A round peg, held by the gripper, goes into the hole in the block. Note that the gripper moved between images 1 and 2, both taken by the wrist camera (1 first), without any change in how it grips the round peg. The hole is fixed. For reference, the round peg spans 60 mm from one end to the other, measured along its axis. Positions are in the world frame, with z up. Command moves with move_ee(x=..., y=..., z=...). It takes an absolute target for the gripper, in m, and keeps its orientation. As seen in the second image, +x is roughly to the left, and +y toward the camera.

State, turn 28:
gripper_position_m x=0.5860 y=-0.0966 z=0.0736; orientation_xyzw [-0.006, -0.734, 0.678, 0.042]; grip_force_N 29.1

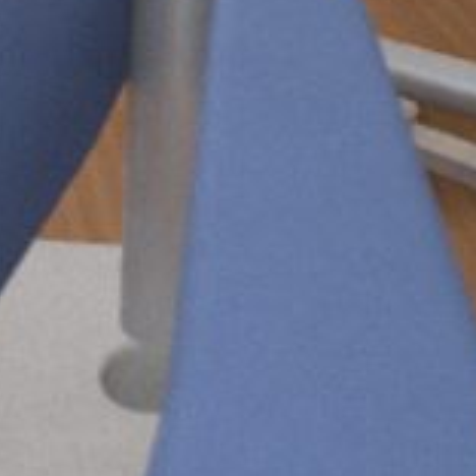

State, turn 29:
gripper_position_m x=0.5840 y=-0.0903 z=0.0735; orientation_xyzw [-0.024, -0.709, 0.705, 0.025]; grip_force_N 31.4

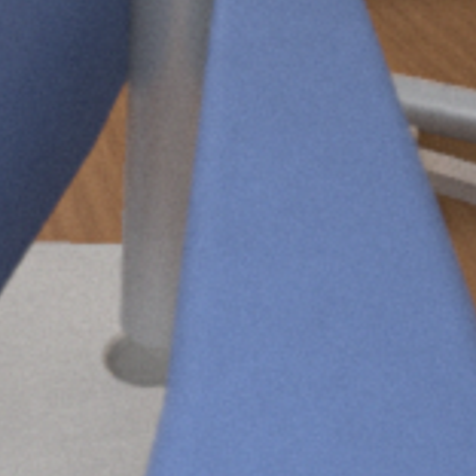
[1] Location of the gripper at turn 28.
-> x=0.5860 y=-0.0966 z=0.0736
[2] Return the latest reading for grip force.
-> 31.4 N
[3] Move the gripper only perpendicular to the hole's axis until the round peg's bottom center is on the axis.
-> move_ee(x=0.5854, y=-0.0938, z=0.0735)
